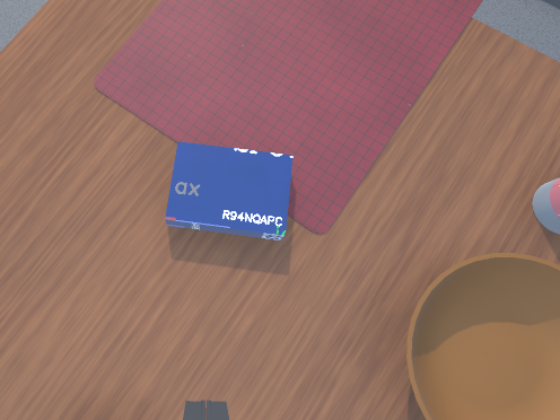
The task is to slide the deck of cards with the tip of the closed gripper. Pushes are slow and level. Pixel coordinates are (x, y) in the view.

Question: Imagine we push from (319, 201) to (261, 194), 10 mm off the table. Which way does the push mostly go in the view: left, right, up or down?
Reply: left

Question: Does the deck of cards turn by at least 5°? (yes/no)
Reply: no
